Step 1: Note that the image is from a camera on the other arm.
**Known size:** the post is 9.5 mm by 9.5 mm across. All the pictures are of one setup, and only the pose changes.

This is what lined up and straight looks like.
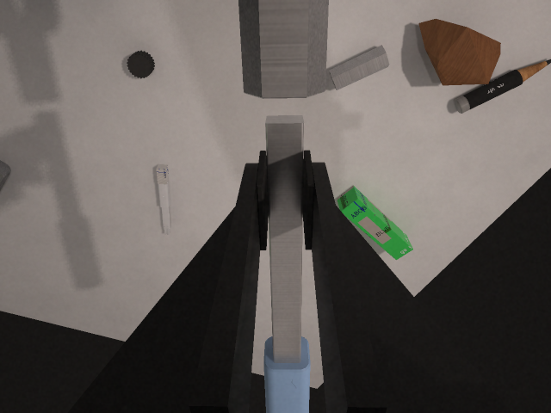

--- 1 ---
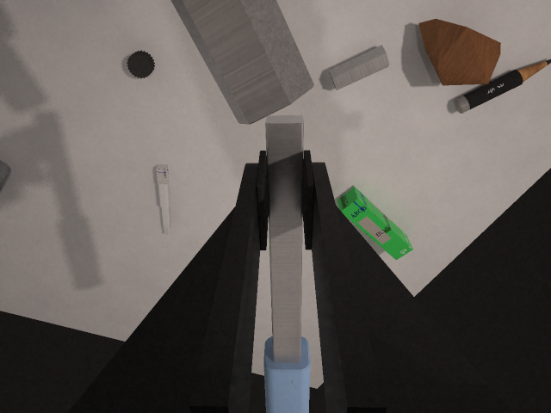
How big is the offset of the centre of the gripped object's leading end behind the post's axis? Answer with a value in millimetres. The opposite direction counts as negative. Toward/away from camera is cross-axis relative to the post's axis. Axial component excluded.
-6

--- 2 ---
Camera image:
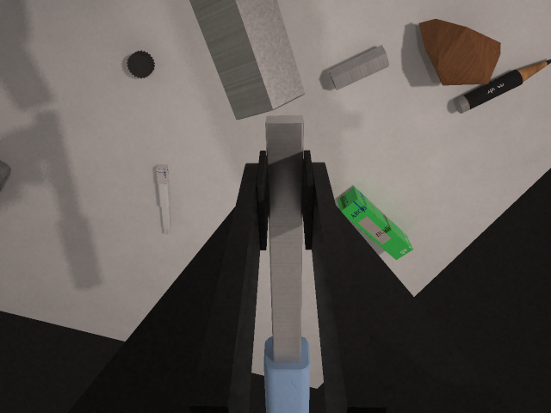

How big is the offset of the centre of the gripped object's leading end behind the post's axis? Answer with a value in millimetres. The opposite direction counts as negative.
0

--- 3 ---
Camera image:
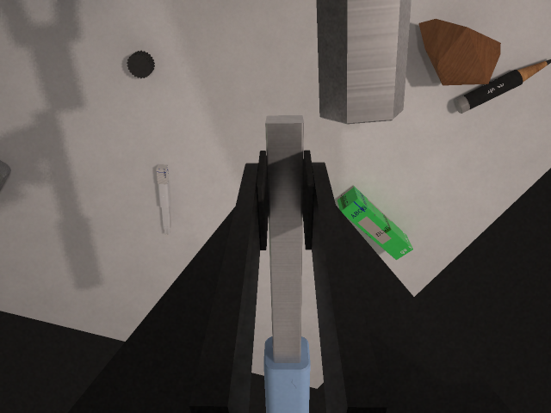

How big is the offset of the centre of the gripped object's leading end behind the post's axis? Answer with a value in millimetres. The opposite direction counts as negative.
-2

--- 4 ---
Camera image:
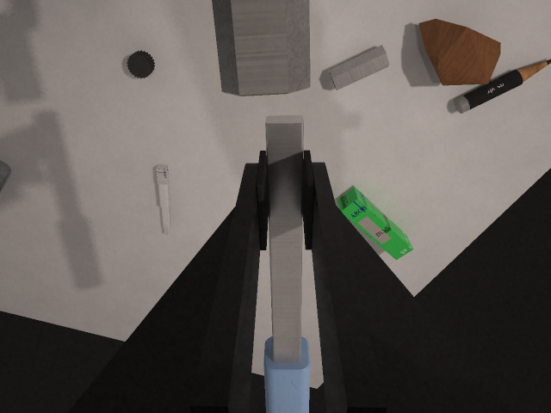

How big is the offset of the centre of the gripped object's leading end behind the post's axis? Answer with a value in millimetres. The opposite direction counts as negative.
-7
